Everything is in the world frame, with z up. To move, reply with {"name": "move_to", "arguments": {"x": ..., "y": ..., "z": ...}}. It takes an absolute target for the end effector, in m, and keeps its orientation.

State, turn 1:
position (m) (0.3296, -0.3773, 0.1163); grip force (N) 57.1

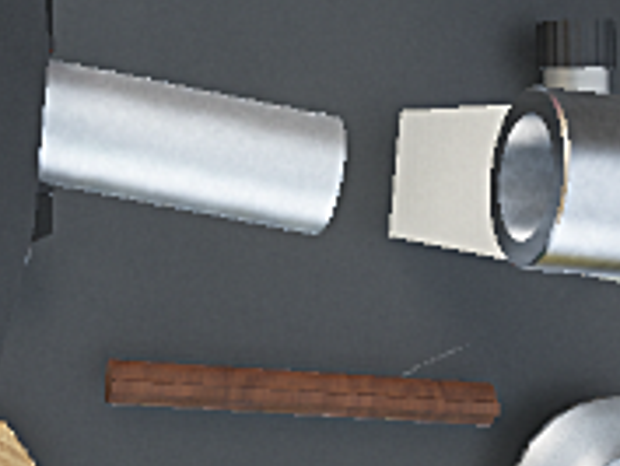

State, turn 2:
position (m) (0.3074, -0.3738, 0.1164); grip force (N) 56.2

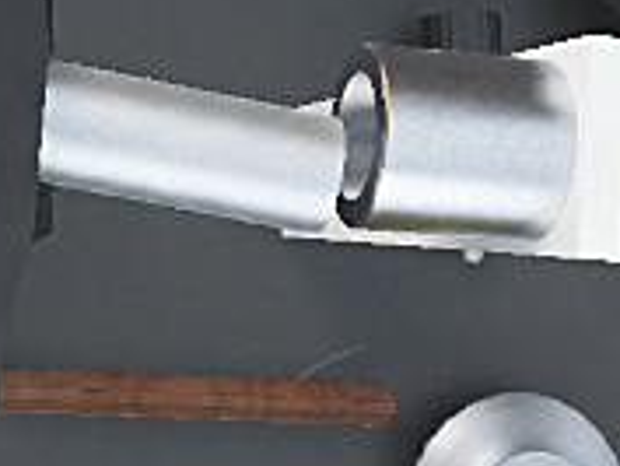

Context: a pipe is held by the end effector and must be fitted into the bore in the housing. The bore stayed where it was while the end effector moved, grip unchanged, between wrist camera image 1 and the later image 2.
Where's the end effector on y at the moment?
-0.3738 m

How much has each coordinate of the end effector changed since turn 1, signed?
(-0.0222, 0.0035, 0.0001)
